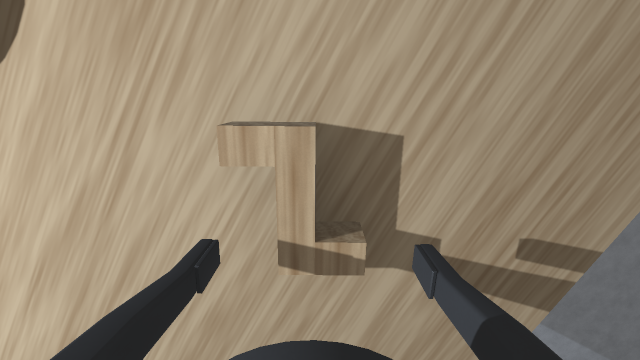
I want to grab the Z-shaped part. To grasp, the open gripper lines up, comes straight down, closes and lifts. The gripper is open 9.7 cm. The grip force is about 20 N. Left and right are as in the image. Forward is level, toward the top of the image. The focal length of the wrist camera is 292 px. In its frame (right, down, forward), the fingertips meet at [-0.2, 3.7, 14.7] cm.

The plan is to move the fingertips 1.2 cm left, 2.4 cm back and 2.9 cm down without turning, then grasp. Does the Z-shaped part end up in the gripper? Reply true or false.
false
